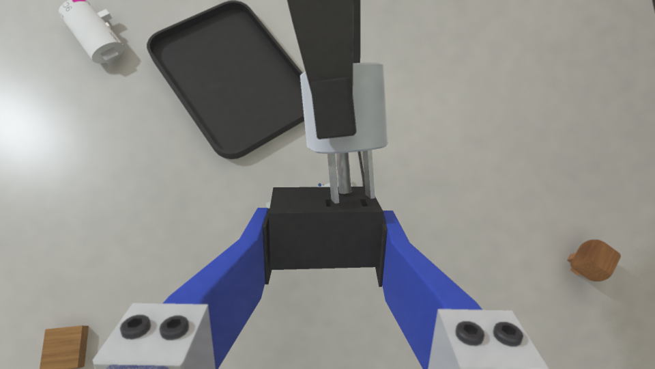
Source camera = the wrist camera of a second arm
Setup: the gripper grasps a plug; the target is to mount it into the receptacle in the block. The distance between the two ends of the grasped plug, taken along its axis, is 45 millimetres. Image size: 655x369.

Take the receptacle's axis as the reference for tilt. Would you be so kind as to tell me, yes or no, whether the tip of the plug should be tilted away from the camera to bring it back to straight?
Yes
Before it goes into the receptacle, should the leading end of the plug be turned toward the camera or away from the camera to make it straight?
away
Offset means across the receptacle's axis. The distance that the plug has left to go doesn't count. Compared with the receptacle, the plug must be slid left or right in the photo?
Left
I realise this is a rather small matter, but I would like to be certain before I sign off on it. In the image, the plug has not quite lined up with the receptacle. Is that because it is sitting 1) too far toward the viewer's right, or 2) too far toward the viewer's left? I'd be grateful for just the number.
1
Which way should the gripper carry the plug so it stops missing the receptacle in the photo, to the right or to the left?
It should carry it to the left.
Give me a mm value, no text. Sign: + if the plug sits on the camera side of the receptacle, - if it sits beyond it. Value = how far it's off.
2.2
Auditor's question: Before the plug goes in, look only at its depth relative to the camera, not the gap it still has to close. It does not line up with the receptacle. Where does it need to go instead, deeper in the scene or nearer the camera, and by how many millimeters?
Deeper in the scene, 2.2 mm
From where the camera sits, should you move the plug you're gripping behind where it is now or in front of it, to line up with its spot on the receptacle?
Behind
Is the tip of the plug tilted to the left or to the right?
The tip is tilted to the right.
